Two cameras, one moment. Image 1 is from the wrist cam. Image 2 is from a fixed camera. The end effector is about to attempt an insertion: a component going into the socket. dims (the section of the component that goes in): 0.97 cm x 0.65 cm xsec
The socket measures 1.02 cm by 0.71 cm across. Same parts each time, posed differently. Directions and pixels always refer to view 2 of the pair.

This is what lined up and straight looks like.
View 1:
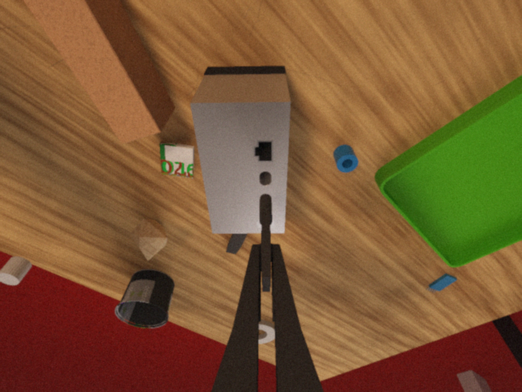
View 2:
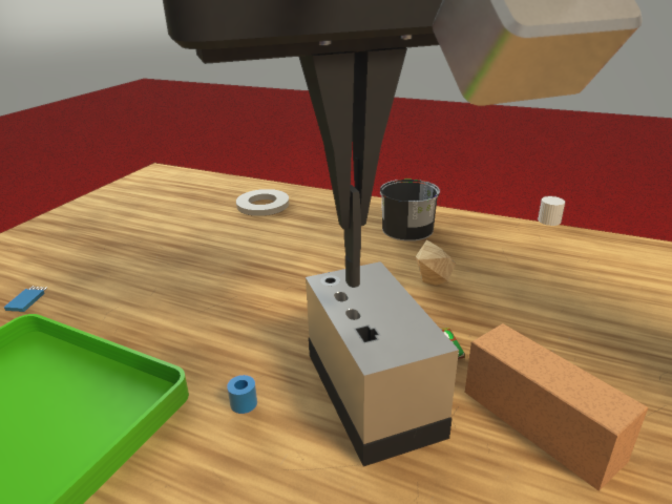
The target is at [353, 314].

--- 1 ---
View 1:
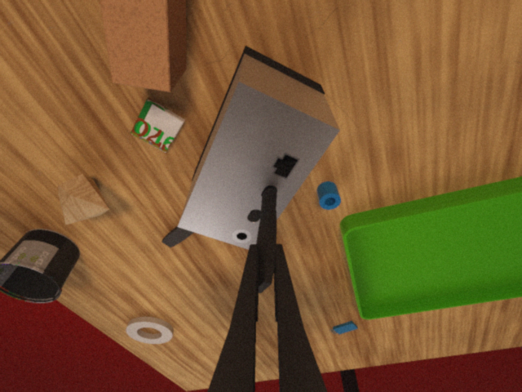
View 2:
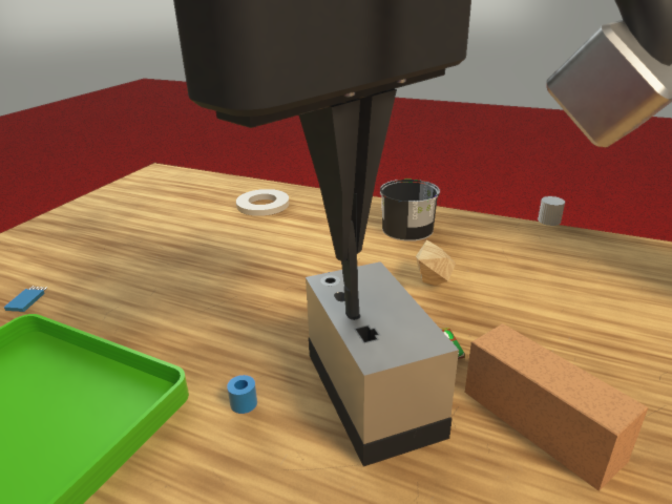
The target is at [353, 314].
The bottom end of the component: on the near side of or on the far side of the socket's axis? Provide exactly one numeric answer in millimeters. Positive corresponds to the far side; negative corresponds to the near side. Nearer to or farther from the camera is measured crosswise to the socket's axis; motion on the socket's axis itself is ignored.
0

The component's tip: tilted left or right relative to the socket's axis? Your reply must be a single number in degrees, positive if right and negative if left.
+3

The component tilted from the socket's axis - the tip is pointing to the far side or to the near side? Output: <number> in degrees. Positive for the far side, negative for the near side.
-8

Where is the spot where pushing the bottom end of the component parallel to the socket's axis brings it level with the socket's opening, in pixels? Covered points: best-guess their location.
[352, 314]

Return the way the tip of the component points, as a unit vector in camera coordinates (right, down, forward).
[0.07, 0.93, 0.35]

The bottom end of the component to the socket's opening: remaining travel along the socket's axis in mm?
1 mm

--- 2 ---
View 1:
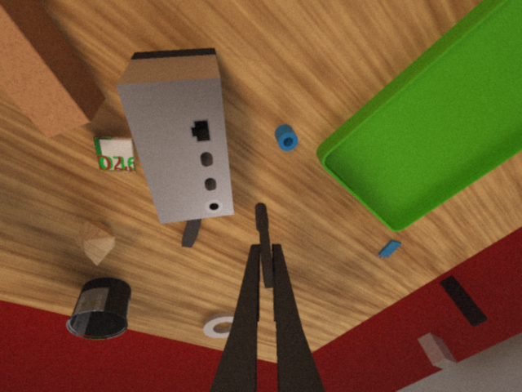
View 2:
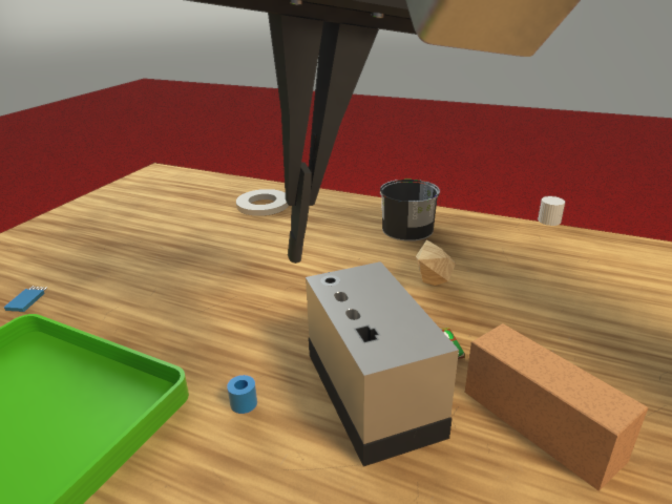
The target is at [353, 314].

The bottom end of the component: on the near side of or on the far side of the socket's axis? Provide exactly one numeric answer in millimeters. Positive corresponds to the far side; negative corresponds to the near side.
+7

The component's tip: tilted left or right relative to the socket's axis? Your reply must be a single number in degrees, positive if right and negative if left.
-9

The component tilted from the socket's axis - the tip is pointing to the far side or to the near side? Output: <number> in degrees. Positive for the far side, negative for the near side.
+8

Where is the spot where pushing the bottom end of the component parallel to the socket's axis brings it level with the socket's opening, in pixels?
[298, 309]

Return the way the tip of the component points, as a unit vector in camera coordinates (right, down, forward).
[-0.14, 0.79, 0.60]

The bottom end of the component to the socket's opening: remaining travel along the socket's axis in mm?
33 mm

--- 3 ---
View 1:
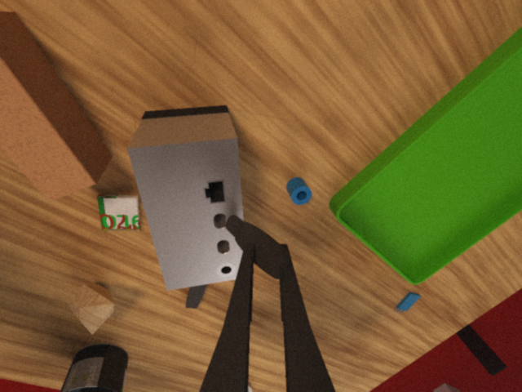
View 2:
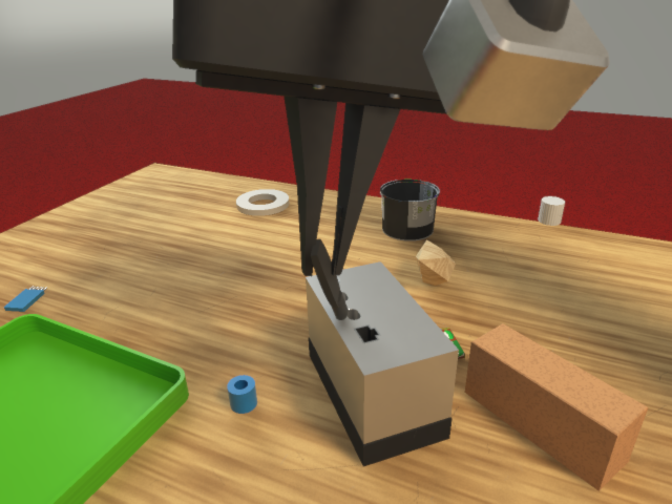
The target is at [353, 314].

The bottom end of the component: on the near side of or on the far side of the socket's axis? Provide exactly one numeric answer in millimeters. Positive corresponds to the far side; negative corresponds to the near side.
-1

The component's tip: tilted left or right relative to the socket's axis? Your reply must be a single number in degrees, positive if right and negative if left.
+12

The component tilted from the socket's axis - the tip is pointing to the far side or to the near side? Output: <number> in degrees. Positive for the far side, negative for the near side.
+18

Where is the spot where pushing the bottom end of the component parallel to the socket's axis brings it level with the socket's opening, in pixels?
[342, 316]

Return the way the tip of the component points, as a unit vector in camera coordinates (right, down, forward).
[0.24, 0.67, 0.71]

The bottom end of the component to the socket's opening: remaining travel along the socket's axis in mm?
2 mm

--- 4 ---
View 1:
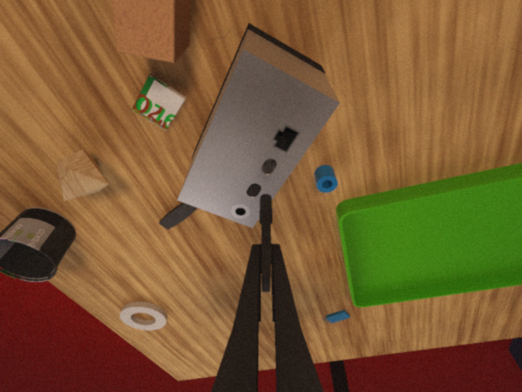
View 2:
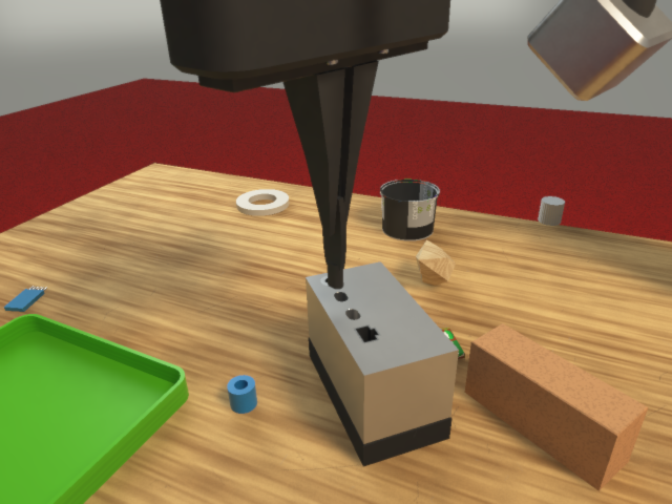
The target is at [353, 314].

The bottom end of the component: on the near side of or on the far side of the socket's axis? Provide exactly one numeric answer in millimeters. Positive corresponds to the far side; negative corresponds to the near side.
+11

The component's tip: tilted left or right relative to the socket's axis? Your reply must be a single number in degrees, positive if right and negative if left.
0

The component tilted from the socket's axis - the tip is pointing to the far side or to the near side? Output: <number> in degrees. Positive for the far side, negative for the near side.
0

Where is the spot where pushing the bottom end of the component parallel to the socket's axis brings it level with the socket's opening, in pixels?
[336, 303]

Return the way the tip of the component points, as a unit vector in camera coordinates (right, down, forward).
[0.02, 0.87, 0.48]

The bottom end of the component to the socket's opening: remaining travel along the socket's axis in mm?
12 mm
